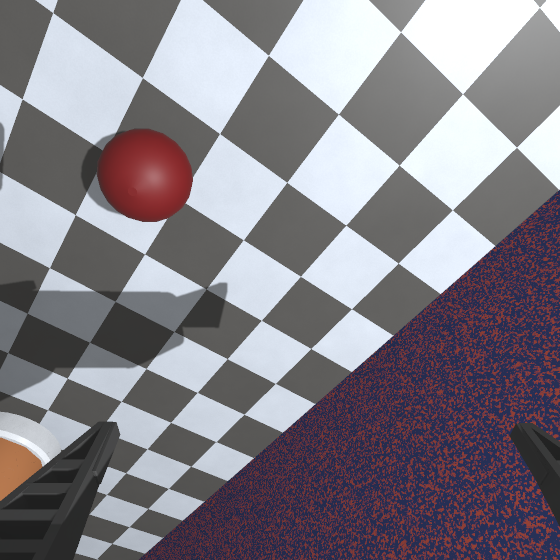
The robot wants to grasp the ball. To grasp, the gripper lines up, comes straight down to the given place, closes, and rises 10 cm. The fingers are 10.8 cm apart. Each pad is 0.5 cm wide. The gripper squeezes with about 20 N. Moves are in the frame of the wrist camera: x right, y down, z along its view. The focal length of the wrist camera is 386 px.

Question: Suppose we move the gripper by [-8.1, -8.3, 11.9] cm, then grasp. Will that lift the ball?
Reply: No.
